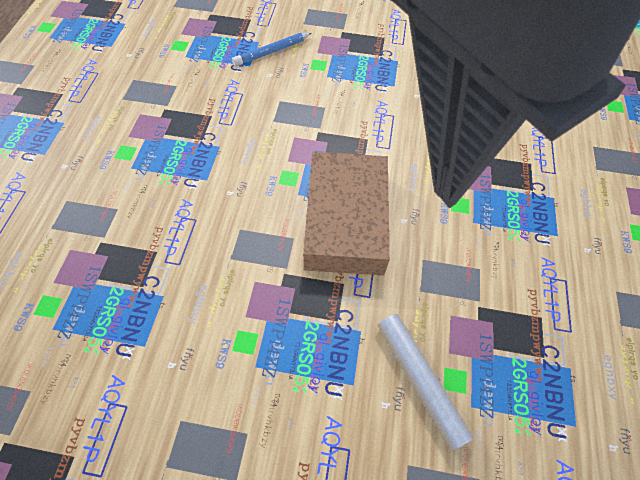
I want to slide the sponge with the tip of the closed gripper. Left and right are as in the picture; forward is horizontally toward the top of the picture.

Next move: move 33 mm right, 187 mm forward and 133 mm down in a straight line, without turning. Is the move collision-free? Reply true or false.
true
